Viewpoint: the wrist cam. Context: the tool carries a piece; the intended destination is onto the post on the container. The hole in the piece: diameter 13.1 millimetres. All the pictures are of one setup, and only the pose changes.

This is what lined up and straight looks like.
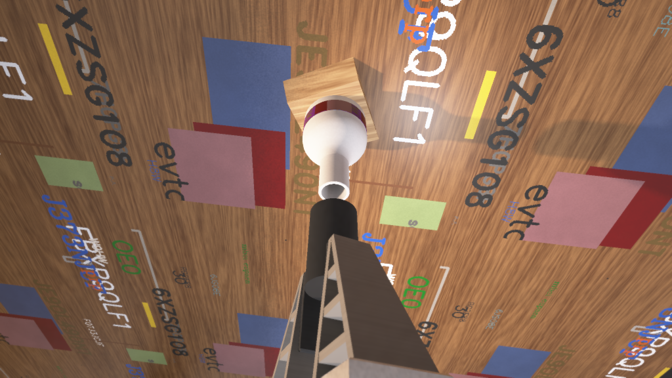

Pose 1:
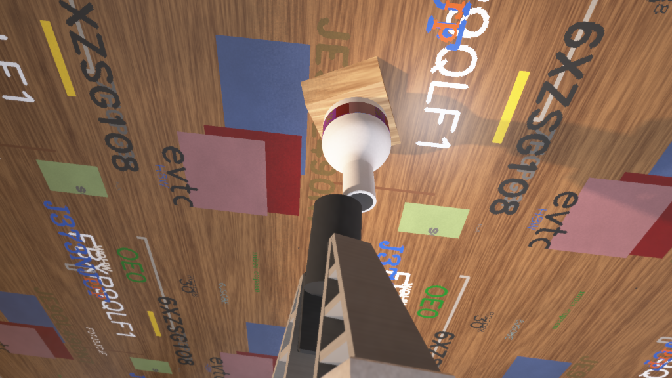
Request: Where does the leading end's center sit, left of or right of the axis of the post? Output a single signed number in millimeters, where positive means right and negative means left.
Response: -7.9
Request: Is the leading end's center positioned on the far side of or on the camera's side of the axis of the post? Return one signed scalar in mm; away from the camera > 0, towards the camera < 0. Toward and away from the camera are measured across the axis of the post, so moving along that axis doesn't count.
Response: 0.0
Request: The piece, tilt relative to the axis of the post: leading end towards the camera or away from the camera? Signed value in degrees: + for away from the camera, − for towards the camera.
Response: -10
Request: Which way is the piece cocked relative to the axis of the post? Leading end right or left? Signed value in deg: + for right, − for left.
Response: 4
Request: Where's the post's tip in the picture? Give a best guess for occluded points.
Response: [359, 202]
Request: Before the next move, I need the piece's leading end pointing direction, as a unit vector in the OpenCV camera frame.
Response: [0.08, -0.83, 0.56]
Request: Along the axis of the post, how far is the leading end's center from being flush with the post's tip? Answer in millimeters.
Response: 1.8 mm

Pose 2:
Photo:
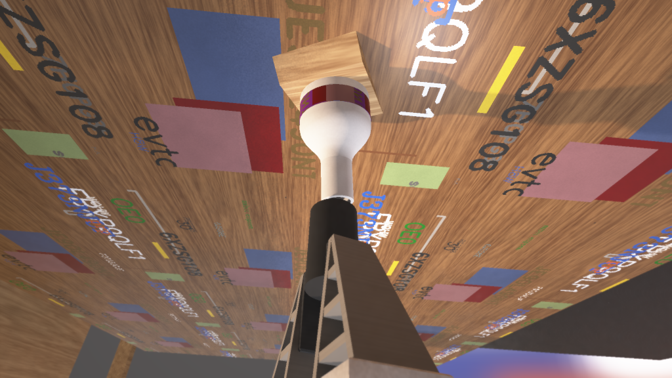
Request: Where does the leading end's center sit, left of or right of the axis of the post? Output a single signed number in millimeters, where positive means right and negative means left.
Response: -1.6
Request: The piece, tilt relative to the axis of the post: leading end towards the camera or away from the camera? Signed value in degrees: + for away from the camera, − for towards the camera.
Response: 20
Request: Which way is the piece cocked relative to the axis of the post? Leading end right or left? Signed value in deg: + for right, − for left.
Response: 2
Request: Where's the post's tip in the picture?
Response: [337, 202]
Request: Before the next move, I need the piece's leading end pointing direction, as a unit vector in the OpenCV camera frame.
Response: [0.01, -0.71, 0.70]
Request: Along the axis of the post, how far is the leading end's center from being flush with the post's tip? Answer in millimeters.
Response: 4.6 mm

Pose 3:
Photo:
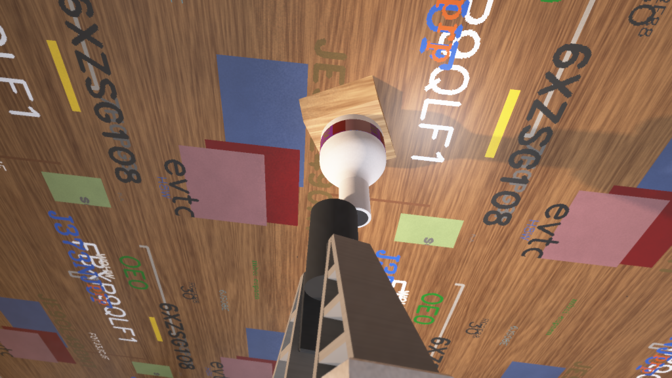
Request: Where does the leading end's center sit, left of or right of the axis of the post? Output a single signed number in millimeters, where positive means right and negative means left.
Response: -8.0
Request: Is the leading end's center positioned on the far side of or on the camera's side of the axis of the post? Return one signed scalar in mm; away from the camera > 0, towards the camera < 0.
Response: -3.4
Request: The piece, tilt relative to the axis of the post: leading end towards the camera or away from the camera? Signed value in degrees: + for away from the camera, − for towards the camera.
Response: 0
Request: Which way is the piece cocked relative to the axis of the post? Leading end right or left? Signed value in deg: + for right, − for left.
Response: 0
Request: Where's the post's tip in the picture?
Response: [355, 218]
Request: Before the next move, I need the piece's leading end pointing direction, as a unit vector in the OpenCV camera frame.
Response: [0.02, -0.71, 0.70]
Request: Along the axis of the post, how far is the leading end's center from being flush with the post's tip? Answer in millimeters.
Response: 0.2 mm

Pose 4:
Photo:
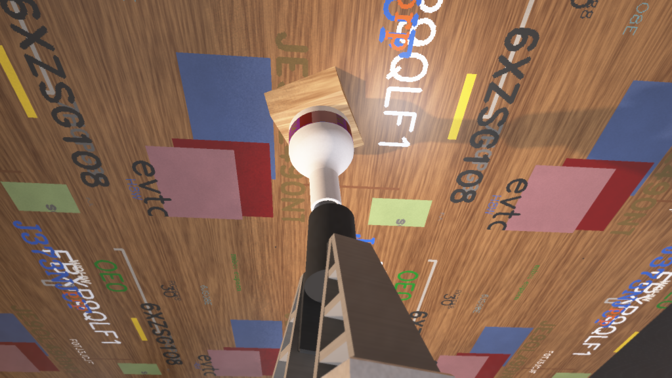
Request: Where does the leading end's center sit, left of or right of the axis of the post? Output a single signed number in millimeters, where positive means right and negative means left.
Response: 1.5
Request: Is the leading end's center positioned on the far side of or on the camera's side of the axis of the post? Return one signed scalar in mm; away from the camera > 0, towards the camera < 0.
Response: -0.8
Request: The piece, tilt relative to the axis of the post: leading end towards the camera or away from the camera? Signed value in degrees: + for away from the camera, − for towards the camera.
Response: 12
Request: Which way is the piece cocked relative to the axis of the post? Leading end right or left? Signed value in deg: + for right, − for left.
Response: 3
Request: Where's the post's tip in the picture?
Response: [326, 208]
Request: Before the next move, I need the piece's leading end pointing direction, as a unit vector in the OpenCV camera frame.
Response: [-0.01, -0.60, 0.80]
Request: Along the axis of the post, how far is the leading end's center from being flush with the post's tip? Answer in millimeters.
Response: 6.5 mm

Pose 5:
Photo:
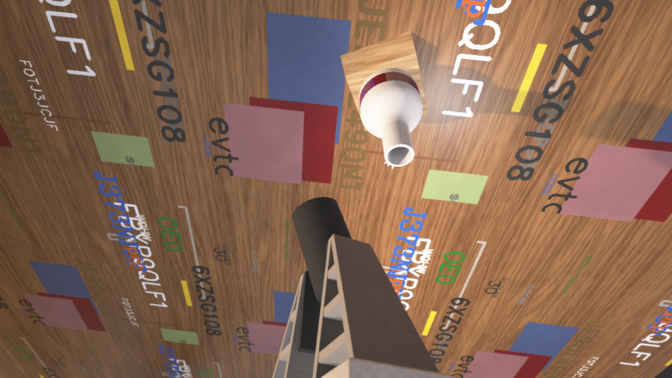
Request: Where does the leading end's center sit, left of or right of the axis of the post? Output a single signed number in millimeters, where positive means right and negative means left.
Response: -34.4
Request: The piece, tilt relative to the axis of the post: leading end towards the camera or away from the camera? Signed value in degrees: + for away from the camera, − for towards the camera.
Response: -10
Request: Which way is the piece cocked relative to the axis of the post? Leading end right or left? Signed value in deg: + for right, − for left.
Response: -18
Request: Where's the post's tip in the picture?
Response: [399, 156]
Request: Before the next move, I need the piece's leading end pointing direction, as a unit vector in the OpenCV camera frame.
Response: [-0.31, -0.77, 0.56]
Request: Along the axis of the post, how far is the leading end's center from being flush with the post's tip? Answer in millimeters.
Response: 29.0 mm

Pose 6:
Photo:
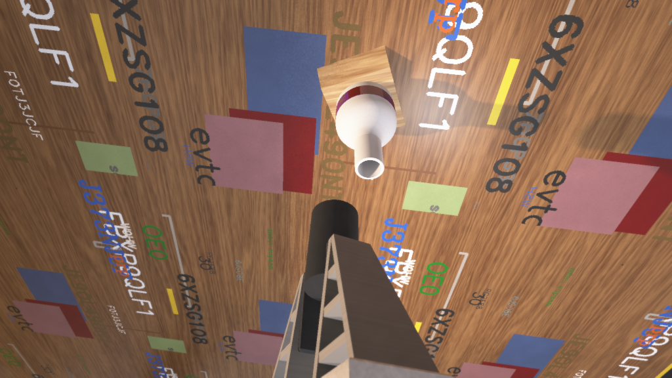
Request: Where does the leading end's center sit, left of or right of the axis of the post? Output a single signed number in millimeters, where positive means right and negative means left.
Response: -14.3
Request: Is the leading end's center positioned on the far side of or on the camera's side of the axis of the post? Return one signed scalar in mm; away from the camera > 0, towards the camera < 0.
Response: 0.9
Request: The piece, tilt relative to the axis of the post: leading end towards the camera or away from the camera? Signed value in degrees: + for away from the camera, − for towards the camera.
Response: 2
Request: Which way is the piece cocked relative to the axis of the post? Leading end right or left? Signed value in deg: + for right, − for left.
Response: 1
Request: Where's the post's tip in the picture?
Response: [369, 169]
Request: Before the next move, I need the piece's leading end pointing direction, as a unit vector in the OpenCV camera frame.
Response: [0.04, -0.68, 0.73]
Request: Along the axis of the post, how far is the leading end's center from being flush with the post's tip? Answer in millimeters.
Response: 24.6 mm

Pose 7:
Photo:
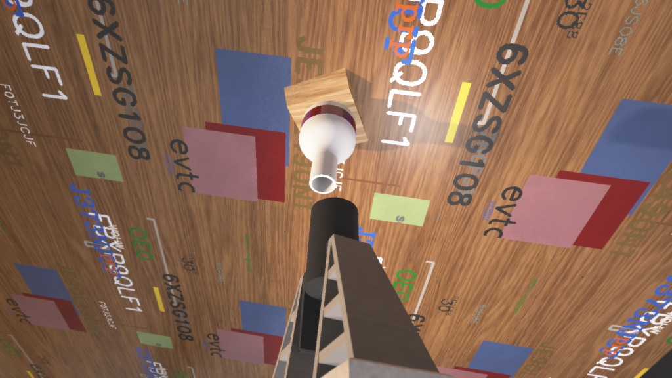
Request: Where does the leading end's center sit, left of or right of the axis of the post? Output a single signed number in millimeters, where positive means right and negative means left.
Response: 5.9
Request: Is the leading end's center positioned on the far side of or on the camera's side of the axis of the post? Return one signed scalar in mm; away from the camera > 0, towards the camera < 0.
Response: -14.0
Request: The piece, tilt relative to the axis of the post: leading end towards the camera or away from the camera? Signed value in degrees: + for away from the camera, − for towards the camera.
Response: -3
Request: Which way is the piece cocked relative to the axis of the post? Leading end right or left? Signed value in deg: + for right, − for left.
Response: -2
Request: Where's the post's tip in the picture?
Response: [322, 184]
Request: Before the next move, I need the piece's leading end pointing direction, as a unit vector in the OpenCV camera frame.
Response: [0.03, -0.74, 0.67]
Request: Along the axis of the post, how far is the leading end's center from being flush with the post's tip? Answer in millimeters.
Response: 28.1 mm
